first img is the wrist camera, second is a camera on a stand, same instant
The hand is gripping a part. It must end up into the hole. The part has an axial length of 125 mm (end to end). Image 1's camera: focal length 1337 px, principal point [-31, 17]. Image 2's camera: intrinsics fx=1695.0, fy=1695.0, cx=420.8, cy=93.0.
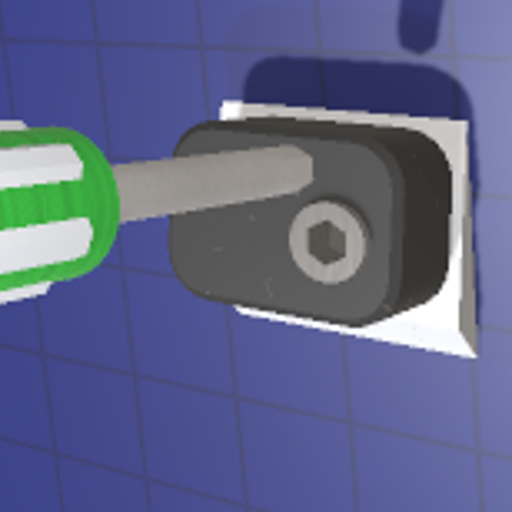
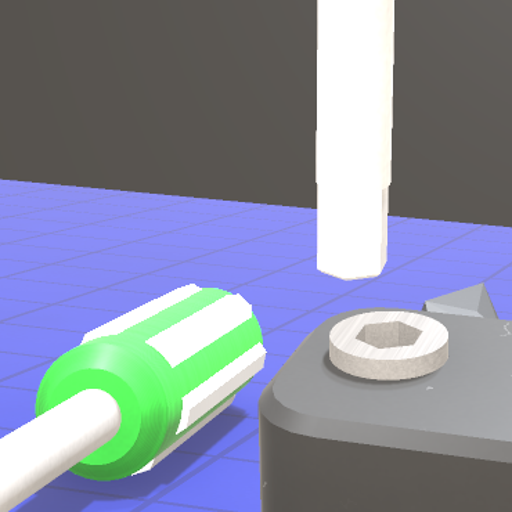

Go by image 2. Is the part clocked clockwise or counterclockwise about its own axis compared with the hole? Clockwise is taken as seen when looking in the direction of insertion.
Counterclockwise
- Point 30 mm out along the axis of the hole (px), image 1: [246, 263]
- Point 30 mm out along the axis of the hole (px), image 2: [388, 89]
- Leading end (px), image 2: [352, 268]
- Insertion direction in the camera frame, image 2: [0.00, 0.96, 0.28]
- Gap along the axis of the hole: 13.8 mm
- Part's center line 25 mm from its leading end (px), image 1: [220, 179]
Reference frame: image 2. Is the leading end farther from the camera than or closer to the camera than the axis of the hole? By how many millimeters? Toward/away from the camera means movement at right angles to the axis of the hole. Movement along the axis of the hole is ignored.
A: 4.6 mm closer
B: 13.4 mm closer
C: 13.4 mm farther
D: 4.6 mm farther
B
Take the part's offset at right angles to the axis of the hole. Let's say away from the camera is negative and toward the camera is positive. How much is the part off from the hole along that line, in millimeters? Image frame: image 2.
+13.4 mm
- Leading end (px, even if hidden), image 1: [295, 168]
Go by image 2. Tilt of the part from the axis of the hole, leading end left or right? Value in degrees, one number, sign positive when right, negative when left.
-1
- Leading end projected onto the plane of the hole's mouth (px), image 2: [353, 385]
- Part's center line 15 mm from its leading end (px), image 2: [354, 136]
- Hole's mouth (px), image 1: [326, 242]
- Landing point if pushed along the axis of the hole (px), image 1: [329, 163]
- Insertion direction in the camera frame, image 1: [0.63, 0.02, 0.77]
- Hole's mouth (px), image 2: [389, 334]
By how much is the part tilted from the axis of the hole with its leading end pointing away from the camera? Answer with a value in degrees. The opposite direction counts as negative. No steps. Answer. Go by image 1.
-1
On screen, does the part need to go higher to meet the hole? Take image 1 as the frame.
No
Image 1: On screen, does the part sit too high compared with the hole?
Yes
